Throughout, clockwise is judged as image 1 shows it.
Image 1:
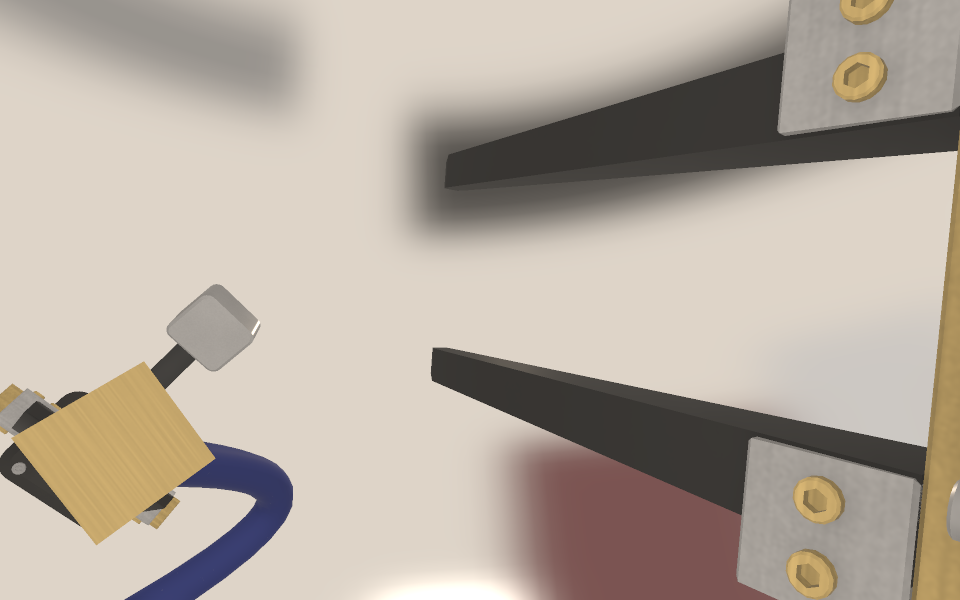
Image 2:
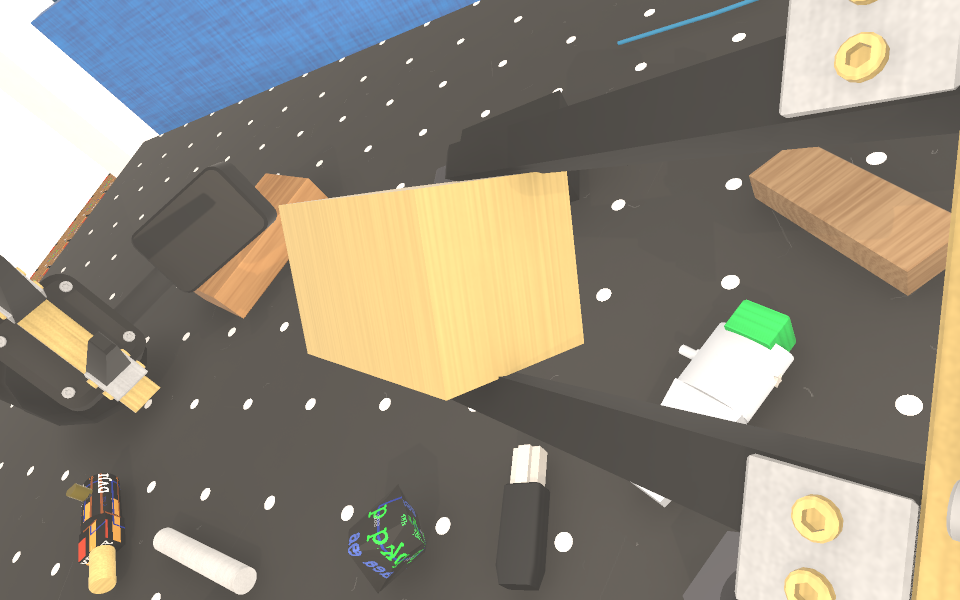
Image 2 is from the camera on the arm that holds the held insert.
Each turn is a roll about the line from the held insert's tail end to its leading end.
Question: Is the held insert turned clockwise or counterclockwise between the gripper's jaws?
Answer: clockwise
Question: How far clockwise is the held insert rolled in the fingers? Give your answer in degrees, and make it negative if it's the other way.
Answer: 15
